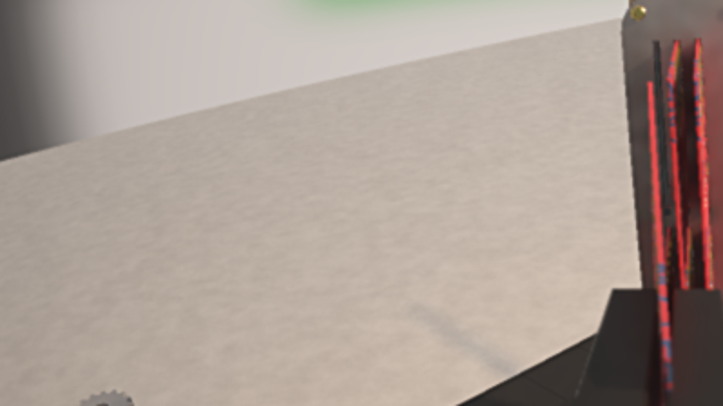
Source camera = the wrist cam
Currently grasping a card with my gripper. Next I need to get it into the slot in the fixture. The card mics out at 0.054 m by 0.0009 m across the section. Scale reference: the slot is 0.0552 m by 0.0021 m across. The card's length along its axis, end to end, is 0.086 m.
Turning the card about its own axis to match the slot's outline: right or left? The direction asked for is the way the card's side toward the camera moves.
Left
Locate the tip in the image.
[652, 177]
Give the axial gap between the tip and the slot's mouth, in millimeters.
42.2 mm
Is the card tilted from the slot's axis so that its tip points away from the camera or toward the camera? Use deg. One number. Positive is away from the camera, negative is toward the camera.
-14
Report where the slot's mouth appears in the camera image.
[661, 130]
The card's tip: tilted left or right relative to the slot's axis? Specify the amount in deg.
Left, 8°
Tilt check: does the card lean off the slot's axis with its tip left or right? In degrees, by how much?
Left, 8°
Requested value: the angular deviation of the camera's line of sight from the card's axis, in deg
35°
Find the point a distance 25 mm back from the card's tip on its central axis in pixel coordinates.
[656, 239]
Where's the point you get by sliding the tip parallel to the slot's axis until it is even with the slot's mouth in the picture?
[661, 130]
